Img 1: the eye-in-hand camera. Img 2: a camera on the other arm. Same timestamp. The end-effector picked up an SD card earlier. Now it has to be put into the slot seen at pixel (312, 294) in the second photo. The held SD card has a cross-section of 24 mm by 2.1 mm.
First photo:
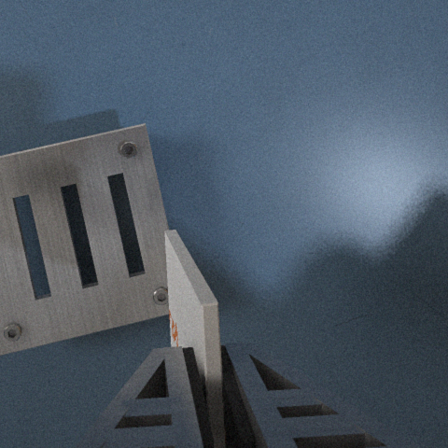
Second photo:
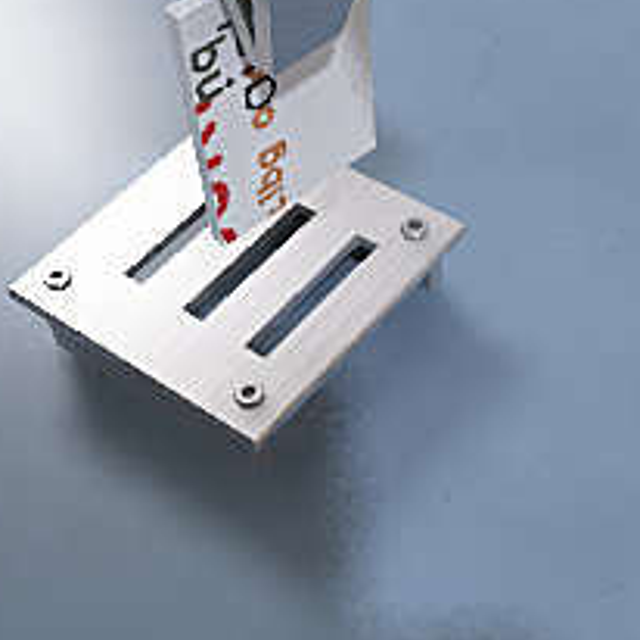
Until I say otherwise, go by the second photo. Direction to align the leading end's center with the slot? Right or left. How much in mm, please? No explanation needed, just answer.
Left, 0.4 mm
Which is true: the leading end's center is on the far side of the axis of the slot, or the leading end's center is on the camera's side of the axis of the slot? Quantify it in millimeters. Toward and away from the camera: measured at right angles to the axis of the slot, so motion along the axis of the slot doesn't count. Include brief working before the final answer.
The second photo: leading end at (296, 191), slot at (312, 294)
The first photo: leading end at (173, 294), slot at (126, 225)
Let g be the gap along the axis, d the offset away from the second photo's camera, and s the offset to the right in the second photo
s ≈ 0.4 mm
In the second photo it looks 12.3 mm out along the axis: 0.67 g + 0.74 d = 12.3
In the first photo it looks 8.4 mm across the axis (right is positive): -0.85 d + 0.53 s = 8.4
Solving: g = 29.0 mm, d = -9.6 mm
So: Camera's side, 9.6 mm
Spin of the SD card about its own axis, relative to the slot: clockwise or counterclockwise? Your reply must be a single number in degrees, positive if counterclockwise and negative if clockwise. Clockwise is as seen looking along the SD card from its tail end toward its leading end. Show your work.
Across its leading end, its midline runs from (218, 243) to (369, 143)
Matched to the slot, that would run from (230, 251) to (358, 136)
So it's rolled about 9° clockwise
So: -9
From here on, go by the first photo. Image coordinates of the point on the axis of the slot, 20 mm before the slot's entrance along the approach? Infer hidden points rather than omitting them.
(127, 253)
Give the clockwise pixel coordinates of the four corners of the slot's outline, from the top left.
(106, 176), (122, 172), (145, 273), (129, 277)
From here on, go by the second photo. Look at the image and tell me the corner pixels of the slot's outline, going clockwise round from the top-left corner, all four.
(242, 346), (357, 233), (379, 245), (264, 359)
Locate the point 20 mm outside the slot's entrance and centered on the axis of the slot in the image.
(293, 192)
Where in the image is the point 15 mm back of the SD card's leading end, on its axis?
(284, 93)
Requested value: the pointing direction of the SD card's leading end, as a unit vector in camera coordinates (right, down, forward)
[-0.01, 0.56, 0.83]
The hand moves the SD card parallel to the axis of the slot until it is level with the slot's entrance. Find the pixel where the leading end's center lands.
(325, 344)
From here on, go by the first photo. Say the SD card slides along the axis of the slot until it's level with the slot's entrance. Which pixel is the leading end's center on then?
(160, 242)
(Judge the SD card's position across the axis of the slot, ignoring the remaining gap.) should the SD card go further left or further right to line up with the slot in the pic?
further left
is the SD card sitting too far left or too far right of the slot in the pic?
too far right
